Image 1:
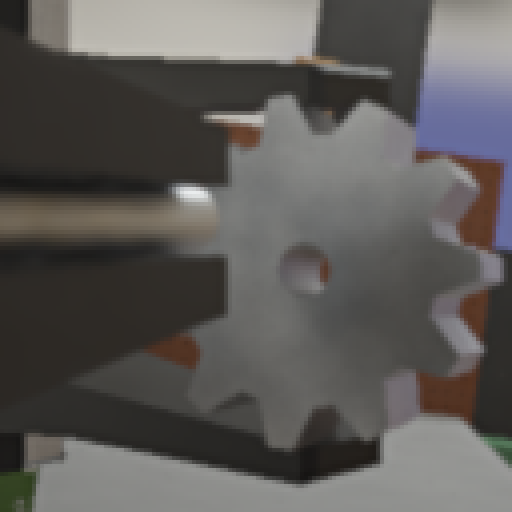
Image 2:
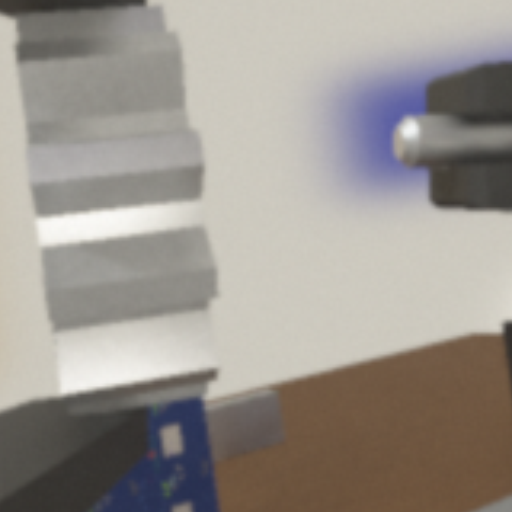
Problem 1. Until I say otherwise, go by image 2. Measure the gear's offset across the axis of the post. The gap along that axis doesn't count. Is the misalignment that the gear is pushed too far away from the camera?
Yes

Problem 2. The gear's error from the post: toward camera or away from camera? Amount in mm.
Away from camera, 2 mm.

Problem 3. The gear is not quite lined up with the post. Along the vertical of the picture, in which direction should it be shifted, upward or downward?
Upward

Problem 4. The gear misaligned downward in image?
Yes

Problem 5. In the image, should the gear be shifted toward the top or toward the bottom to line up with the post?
Toward the top

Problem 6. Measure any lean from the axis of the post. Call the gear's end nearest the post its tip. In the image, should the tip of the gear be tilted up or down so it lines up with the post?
down

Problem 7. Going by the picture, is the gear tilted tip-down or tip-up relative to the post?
tip-up

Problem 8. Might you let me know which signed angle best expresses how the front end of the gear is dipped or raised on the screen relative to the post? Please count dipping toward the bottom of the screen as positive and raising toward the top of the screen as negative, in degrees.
-4°
